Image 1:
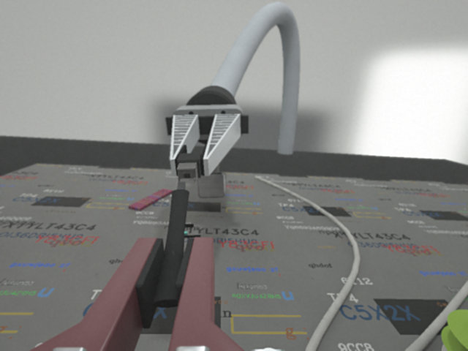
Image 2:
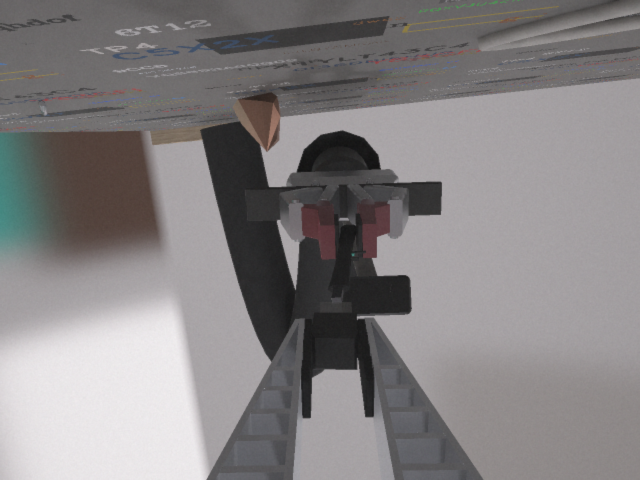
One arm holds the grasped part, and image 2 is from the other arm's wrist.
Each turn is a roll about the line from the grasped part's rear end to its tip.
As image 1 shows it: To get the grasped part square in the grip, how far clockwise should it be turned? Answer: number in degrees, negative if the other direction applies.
-5.1
